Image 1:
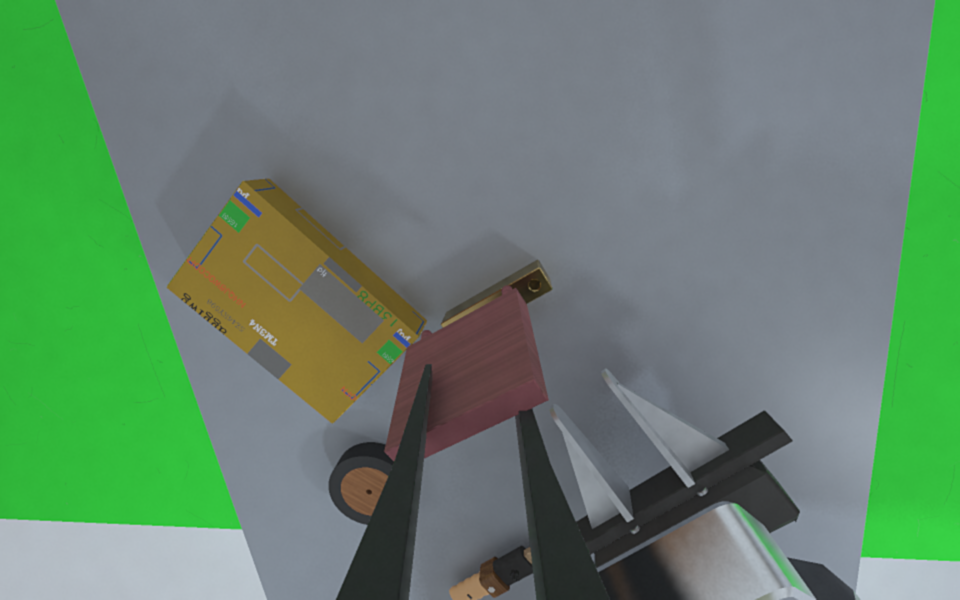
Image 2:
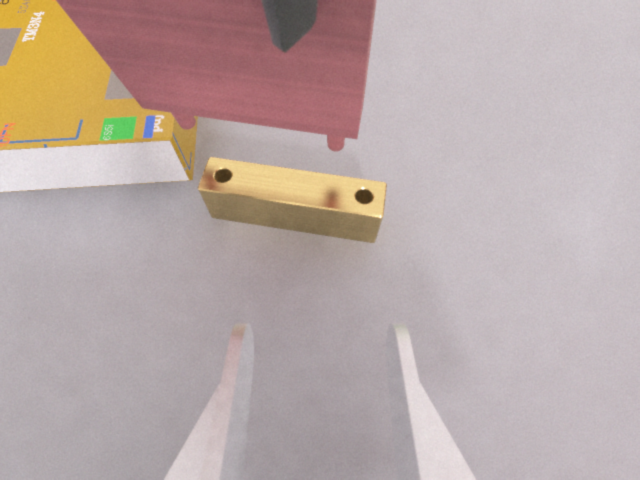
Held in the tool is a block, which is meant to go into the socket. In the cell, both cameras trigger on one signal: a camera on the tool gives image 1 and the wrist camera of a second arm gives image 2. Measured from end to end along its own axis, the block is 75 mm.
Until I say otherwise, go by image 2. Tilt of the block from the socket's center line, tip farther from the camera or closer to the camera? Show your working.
Tip at (260, 134)
30 mm back along its center line: (235, 59)
If it were straight, that would be at (243, 39)
The difference has a component of 17.1 px closer to the camera
At about 3.0 px/mm, that's 17.1 / 3.0 = 5.7 mm
Its back end leans asin(5.7 / 30) = 11° that way, so its tip points farther from the camera
Answer: farther

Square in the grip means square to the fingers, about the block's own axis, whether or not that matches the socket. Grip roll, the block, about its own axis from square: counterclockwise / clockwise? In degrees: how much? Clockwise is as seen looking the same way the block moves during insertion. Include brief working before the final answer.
Across its tip, its midline runs from (180, 122) to (344, 146)
Square in the fingers, that would run from (203, 87) to (323, 185)
So it's rolled about 32° counterclockwise
Answer: counterclockwise, 32°

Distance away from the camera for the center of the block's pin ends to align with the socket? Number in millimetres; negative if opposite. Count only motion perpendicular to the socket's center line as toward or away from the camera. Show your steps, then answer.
Image 2: tip at (260, 134), socket at (292, 185)
Image 1: tip at (465, 312), socket at (495, 307)
Let g be the gap along the axis, d the offset away from image 2's camera, and s the offset to the right in image 2
s ≈ -7.3 mm
In image 2 it looks 15.5 mm out along the axis: 0.58 g + 0.81 d + 0.04 s = 15.5
In image 1 it looks 4.3 mm out along the axis: 0.33 g - 0.49 d - 0.81 s = 4.3
Solving: g = 11.7 mm, d = 11.1 mm
Answer: -11.1

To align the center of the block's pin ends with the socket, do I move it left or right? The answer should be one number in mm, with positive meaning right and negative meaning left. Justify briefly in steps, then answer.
Tip at (260, 134), socket at (292, 185)
Gap along the axis ≈ 11.8 mm
Pushed straight in, it lands at (265, 159)
Its miss has a component of 23.5 px left
Scale that way ≈ 3.19 px/mm
Offset = 23.5 / 3.19 = 7.4 mm
Answer: 7.4
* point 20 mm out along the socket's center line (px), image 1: (493, 321)
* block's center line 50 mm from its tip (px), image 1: (464, 378)
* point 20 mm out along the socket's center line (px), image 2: (288, 140)
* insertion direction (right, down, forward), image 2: [-0.01, 0.46, 0.89]
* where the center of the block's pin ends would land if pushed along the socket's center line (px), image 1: (468, 304)

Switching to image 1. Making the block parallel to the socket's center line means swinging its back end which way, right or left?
left

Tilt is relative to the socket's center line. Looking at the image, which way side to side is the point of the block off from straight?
Left
